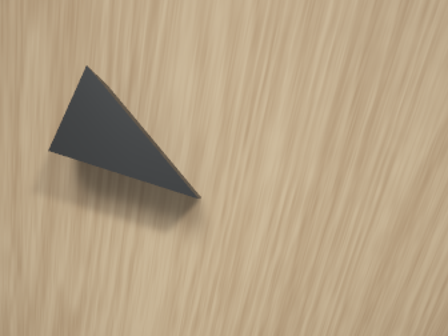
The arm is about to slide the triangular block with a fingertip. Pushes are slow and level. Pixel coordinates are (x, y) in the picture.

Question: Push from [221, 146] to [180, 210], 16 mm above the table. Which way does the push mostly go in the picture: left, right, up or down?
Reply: down

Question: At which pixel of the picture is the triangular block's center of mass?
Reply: [121, 145]

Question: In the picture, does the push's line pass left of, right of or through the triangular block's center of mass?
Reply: Right of it

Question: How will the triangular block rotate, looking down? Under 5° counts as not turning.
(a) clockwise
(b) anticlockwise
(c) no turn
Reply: a
